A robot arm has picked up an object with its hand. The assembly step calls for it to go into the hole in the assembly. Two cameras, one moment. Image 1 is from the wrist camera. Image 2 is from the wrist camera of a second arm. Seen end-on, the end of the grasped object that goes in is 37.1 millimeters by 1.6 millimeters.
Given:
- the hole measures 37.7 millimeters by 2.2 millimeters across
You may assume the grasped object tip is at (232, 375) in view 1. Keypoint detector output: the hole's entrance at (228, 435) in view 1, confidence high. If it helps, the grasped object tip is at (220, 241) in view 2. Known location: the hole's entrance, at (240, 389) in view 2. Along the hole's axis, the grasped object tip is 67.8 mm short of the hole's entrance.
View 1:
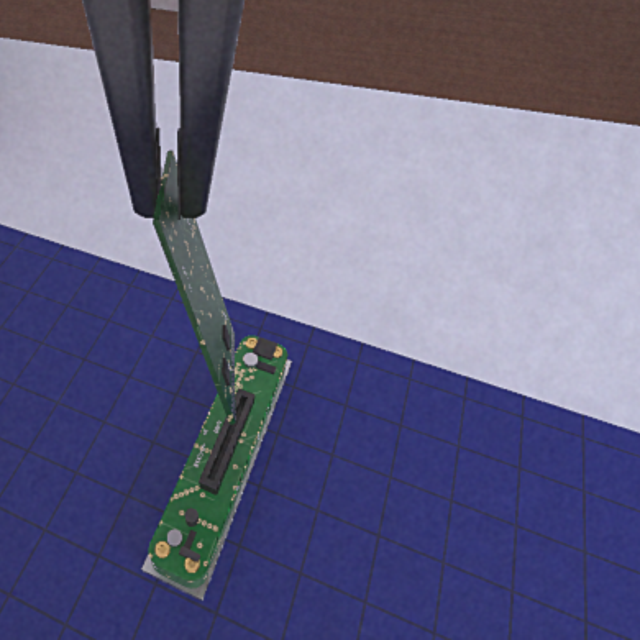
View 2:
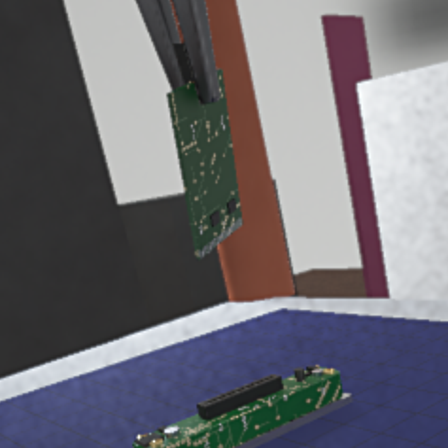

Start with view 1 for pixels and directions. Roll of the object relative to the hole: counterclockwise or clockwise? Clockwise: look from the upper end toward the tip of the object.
counterclockwise
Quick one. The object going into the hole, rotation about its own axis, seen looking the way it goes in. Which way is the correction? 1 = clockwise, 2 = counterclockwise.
1
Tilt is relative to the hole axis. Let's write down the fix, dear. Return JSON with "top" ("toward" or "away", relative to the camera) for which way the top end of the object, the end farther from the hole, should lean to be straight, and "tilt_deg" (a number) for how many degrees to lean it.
{"top": "toward", "tilt_deg": 14.1}
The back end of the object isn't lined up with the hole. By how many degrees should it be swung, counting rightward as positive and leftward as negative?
+16.5°
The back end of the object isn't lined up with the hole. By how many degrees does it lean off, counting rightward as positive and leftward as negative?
-16.5°
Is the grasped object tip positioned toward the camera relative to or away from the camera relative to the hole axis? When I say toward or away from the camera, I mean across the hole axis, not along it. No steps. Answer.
toward
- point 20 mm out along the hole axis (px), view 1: (229, 413)
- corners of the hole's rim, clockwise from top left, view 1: (242, 395), (247, 397), (213, 479), (207, 477)
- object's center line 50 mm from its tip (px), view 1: (185, 244)
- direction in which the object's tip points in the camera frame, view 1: [0.28, 0.80, 0.52]
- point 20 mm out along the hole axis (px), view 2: (230, 348)
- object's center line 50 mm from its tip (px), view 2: (203, 129)
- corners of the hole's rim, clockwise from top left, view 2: (204, 402), (271, 376), (273, 376), (206, 403)
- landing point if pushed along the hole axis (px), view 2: (252, 381)
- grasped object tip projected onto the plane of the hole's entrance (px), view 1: (227, 459)
